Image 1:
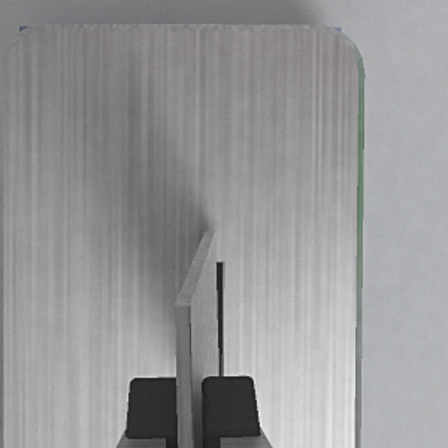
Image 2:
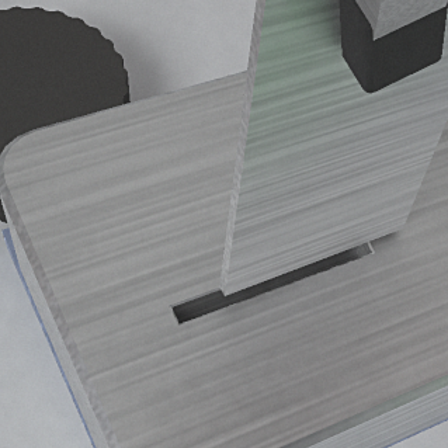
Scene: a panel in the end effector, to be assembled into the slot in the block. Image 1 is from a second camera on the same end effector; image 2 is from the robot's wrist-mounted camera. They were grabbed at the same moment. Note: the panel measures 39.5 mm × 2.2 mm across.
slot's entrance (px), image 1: (213, 356)

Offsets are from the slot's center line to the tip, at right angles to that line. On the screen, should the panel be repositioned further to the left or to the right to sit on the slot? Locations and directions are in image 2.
It should be repositioned further to the left.

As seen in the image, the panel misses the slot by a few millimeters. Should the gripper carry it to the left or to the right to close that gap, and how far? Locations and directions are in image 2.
To the left, 6.0 mm

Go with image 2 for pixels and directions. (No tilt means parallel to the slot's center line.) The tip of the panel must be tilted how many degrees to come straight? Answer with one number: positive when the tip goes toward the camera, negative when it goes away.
-5°

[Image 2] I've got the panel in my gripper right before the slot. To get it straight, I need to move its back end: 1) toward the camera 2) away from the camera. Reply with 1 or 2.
1
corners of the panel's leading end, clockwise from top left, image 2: (219, 287), (397, 220), (402, 229), (224, 296)
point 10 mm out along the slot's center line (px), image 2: (282, 253)
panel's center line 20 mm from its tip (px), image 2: (332, 194)
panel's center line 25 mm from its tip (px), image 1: (206, 350)
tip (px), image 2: (314, 257)
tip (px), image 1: (212, 322)
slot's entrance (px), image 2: (275, 278)
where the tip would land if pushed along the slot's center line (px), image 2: (313, 262)
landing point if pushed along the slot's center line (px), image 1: (212, 319)

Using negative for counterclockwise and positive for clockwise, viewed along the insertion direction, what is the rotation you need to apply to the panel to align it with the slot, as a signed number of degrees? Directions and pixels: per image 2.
+2°

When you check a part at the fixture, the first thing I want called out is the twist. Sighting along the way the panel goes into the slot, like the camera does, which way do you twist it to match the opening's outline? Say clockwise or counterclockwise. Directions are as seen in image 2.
clockwise
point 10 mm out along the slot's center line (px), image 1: (215, 371)

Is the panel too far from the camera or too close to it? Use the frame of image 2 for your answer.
Too far from the camera, by 5.6 mm.

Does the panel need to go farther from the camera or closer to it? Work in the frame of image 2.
Closer to the camera, by 5.6 mm.
